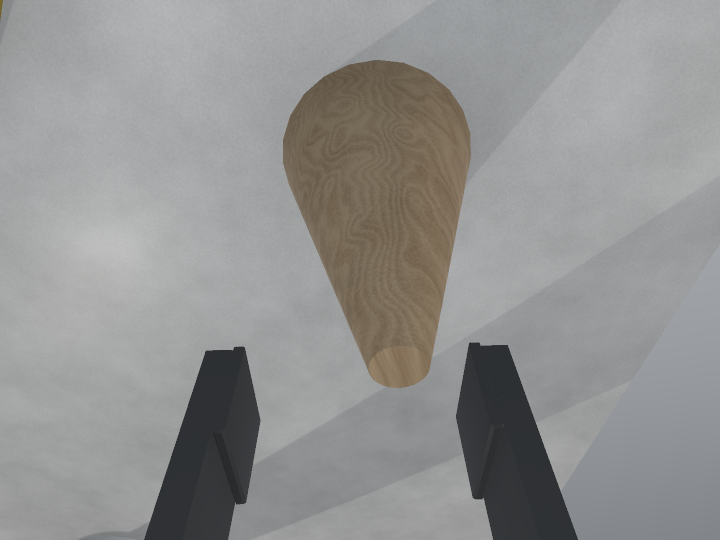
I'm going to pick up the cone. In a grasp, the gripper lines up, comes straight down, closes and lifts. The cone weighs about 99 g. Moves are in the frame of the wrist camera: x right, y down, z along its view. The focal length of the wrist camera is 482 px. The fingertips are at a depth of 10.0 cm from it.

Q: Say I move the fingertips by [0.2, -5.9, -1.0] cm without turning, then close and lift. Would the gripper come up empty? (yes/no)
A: yes
